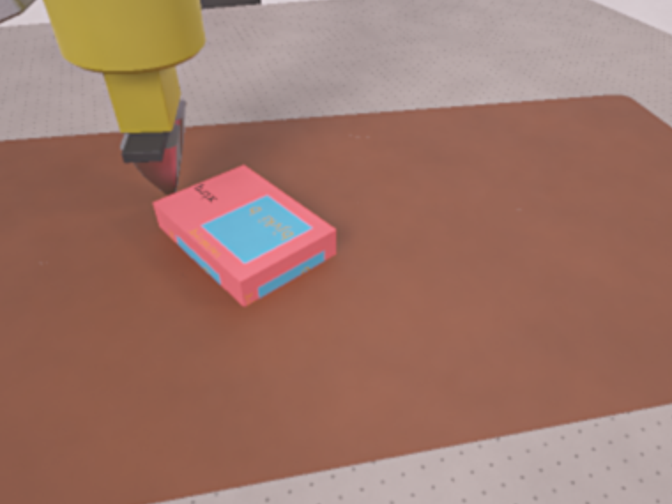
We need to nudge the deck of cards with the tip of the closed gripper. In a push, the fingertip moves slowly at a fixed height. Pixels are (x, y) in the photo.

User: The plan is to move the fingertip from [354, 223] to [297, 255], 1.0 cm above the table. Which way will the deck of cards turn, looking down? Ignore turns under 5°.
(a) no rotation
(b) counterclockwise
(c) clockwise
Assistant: c

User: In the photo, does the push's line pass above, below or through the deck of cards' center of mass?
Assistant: Below it

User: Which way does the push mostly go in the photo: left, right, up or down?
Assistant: left
